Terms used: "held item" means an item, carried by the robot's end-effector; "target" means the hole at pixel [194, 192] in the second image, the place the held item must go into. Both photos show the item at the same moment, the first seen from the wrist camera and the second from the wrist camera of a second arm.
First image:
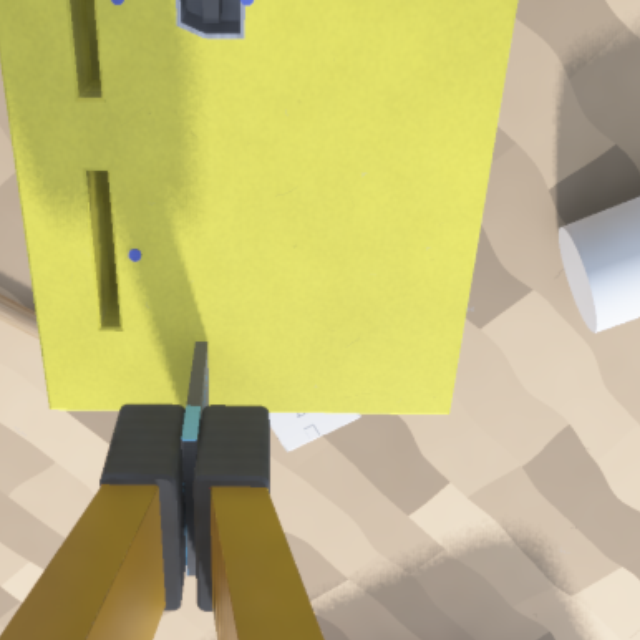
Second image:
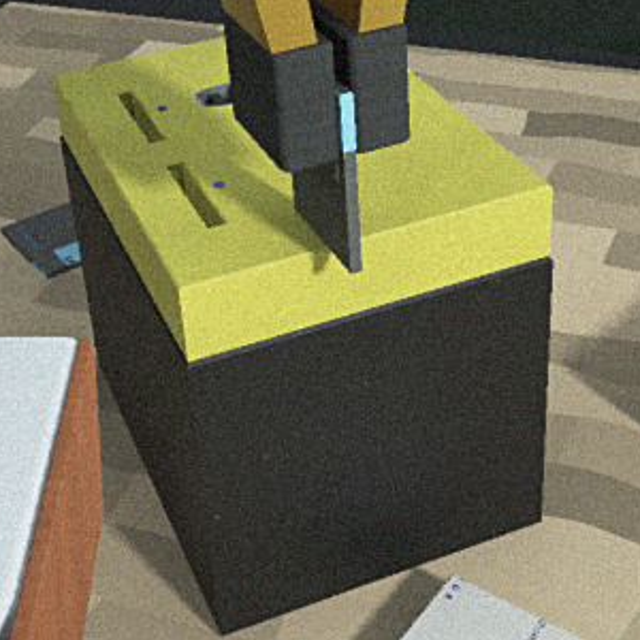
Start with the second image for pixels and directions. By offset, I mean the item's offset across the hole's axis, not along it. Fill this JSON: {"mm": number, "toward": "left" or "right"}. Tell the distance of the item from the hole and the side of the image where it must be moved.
{"mm": 22.5, "toward": "left"}

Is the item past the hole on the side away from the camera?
No

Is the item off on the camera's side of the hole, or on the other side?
the camera's side

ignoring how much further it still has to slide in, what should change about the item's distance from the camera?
make it farther
